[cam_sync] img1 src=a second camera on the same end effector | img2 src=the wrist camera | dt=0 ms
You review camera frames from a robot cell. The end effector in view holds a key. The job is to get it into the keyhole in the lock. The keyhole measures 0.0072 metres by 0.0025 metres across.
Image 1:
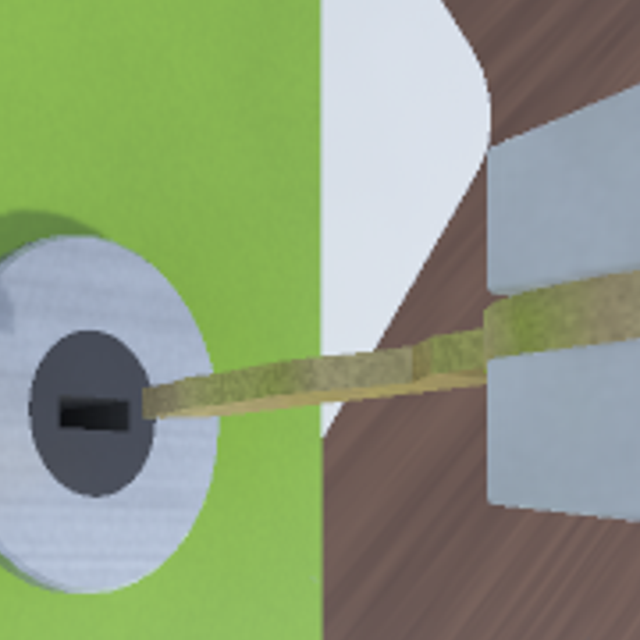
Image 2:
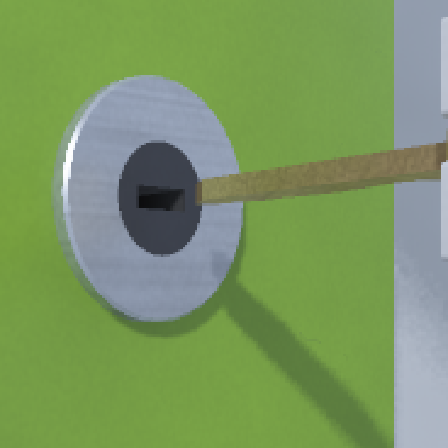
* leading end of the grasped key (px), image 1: [152, 403]
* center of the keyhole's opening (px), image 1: [93, 413]
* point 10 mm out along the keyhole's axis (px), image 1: [195, 399]
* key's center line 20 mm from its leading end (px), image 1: [400, 369]
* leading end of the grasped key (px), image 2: [203, 194]
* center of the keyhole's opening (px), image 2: [161, 198]
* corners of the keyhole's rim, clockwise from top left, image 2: [137, 185], [184, 189], [184, 211], [137, 208]
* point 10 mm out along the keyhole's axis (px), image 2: [233, 189]
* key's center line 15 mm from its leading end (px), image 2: [330, 177]
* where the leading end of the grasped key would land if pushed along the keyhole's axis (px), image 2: [161, 200]
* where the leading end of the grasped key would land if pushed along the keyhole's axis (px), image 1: [93, 411]
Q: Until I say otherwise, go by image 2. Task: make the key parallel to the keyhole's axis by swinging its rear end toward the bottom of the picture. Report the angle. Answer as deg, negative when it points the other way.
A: 0
